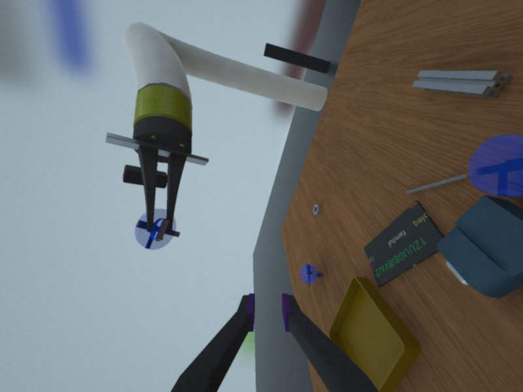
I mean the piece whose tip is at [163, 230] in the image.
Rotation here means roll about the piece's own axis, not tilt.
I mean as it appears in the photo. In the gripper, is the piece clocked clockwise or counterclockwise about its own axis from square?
clockwise
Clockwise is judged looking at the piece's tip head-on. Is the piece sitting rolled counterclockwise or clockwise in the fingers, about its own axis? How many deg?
14.0 degrees clockwise
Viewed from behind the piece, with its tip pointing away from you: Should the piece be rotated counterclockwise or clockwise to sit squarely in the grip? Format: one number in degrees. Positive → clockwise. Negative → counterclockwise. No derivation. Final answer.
14.0
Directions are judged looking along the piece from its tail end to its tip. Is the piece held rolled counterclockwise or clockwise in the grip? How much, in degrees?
14.0 degrees counterclockwise
